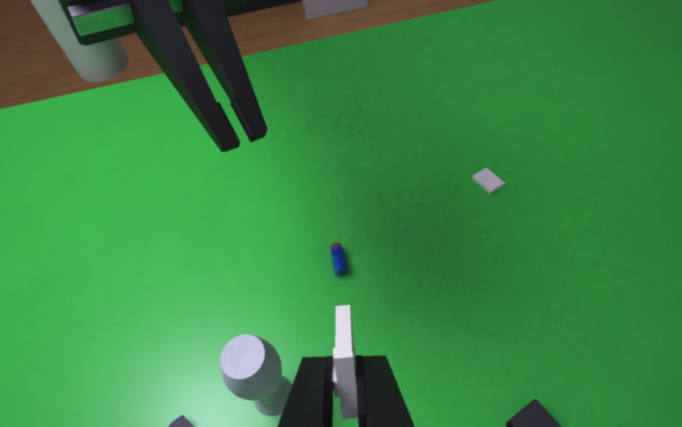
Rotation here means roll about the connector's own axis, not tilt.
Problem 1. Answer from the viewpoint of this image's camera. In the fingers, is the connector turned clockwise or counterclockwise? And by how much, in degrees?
Counterclockwise, 5 deg
